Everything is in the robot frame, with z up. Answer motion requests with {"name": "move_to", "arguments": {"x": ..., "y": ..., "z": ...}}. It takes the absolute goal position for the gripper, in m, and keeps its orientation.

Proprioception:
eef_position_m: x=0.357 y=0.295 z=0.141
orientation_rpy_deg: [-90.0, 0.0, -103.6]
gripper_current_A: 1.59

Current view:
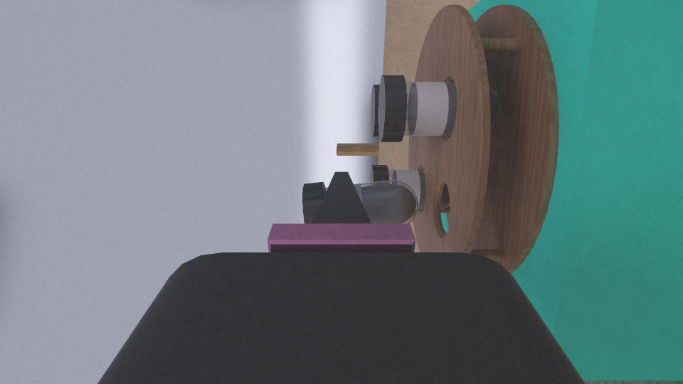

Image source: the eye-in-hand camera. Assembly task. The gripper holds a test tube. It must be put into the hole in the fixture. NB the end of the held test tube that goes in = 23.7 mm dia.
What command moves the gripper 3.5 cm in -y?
{"name": "move_to", "arguments": {"x": 0.357, "y": 0.260, "z": 0.141}}
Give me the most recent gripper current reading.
1.59 A
